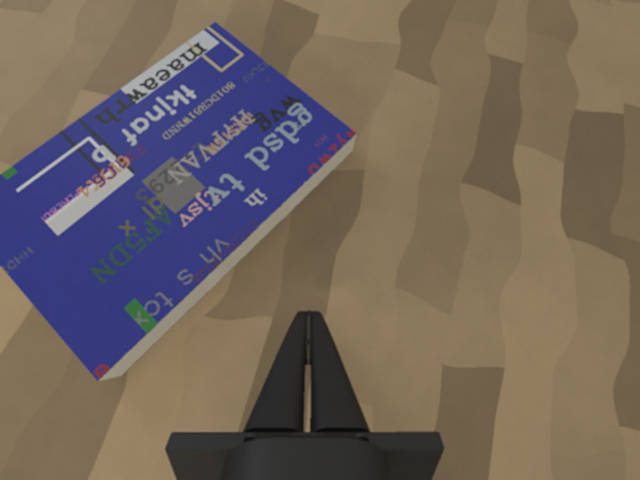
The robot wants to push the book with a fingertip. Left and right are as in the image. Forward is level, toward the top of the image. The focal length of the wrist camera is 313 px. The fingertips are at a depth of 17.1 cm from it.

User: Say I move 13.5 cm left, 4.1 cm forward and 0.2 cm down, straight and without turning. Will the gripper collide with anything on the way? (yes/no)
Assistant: yes
